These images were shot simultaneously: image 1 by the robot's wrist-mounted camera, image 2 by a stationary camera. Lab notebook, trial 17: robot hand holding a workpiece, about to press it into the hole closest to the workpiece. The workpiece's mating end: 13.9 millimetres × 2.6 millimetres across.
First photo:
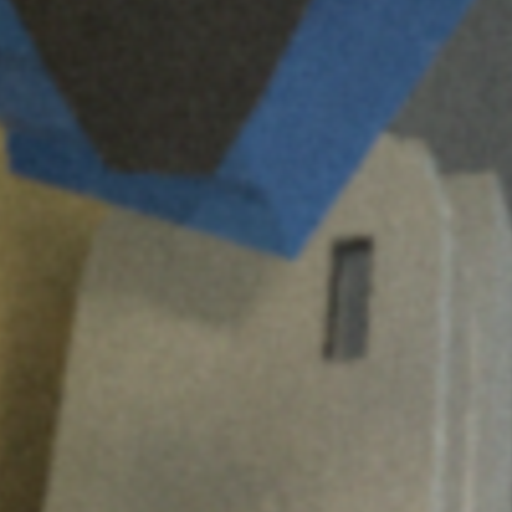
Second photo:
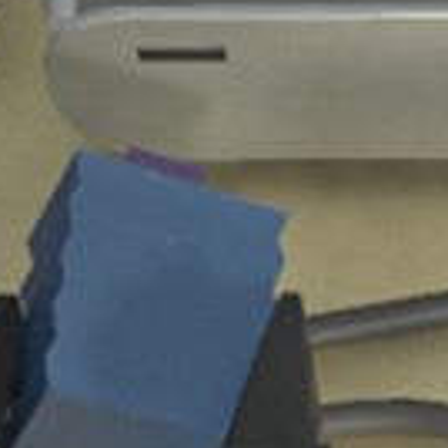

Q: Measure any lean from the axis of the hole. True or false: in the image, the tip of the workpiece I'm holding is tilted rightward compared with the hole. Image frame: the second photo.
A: True
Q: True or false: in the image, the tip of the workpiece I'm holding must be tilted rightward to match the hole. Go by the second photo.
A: False
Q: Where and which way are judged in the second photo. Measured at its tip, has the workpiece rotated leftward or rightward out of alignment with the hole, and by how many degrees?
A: Rightward, 2°
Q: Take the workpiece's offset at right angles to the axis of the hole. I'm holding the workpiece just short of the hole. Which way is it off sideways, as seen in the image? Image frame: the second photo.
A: Left.
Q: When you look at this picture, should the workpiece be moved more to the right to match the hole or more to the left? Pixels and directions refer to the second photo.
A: right
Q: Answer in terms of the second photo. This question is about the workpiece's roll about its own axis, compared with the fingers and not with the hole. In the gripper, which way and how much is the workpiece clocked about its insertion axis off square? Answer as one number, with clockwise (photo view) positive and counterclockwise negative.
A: 31°
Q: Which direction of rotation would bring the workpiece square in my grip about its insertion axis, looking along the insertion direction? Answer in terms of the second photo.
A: Counterclockwise
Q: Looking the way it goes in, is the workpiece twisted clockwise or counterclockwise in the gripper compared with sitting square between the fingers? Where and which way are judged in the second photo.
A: It's twisted clockwise in the gripper.
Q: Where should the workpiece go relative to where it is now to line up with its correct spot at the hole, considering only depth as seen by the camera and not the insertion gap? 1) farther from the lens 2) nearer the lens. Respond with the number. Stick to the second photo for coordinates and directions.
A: 1
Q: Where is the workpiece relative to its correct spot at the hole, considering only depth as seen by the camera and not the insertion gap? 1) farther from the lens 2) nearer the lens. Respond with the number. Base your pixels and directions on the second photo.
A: 2
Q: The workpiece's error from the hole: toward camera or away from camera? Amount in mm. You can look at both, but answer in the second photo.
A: Toward camera, 1.1 mm.
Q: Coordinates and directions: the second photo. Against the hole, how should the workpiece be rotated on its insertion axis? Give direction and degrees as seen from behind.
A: Anticlockwise 27°
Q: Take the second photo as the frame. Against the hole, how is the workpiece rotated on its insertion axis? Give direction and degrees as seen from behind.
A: Clockwise 27°
